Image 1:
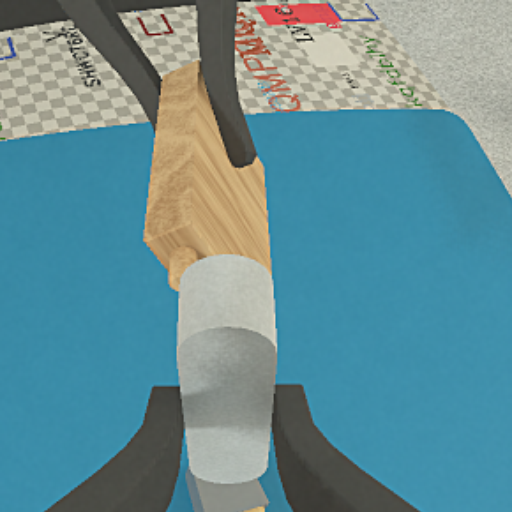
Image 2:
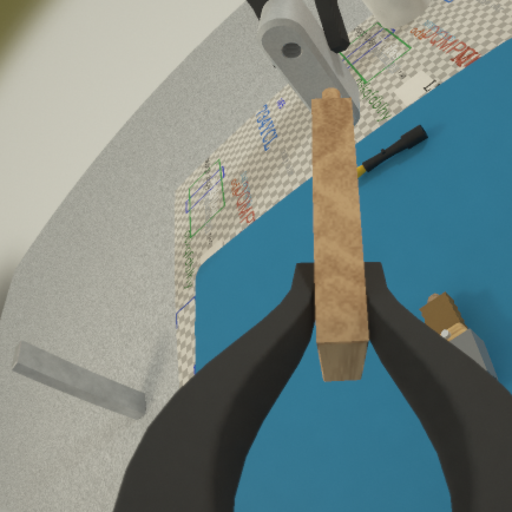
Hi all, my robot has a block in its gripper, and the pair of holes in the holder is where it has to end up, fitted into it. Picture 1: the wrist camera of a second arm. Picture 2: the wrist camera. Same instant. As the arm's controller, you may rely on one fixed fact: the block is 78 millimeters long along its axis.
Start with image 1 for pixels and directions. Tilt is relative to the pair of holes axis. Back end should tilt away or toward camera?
toward
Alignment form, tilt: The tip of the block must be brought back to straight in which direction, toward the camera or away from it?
The tip must be brought back 4° away from the camera.
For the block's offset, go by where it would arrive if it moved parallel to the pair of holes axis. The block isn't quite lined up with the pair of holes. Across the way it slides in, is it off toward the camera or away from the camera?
away
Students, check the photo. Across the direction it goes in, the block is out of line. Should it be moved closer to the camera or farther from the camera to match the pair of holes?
Closer
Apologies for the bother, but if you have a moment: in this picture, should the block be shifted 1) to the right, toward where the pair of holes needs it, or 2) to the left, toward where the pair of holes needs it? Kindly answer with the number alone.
1
